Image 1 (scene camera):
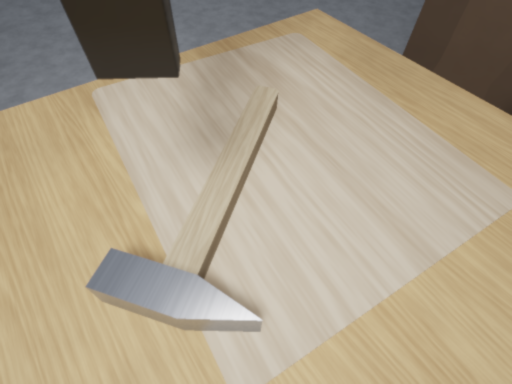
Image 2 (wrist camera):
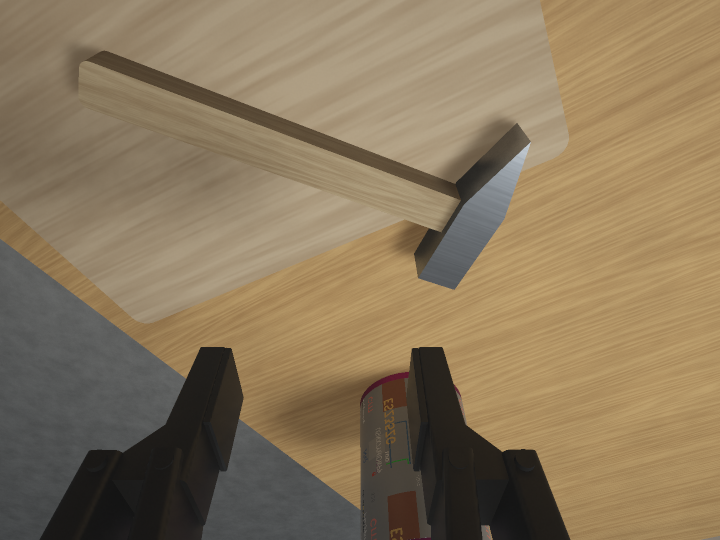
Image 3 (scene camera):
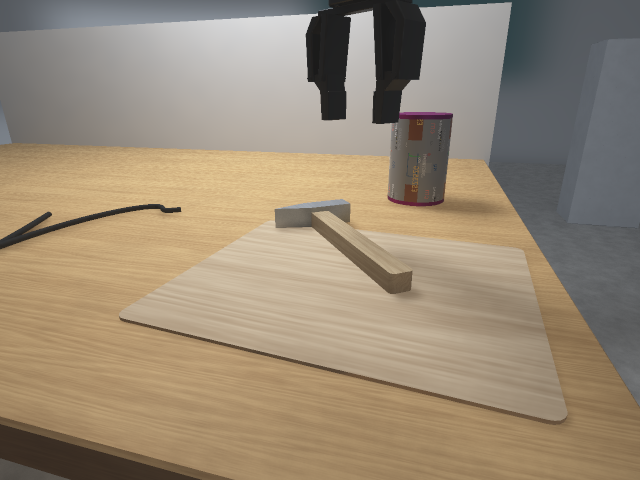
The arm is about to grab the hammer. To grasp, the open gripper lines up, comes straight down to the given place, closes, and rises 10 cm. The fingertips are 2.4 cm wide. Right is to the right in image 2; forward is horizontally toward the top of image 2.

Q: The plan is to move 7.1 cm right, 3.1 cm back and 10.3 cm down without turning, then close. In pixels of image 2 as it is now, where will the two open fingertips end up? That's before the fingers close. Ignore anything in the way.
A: [424, 253] and [523, 253]

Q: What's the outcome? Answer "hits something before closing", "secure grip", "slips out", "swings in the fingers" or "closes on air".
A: hits something before closing

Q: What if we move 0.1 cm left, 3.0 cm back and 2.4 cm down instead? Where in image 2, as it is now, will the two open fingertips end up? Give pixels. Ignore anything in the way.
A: [261, 373] and [395, 373]

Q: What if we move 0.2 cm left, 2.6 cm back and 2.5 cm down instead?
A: [257, 365] and [393, 366]

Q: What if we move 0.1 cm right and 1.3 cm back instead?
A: [247, 398] and [408, 398]

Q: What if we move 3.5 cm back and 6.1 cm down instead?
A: [278, 315] and [391, 316]

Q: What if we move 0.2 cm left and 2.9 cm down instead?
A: [248, 308] and [395, 308]

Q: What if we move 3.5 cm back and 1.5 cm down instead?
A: [261, 400] and [399, 400]

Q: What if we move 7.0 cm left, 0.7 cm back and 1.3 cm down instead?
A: [41, 356] and [196, 356]

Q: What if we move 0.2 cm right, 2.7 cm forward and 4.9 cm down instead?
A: [260, 213] and [408, 214]
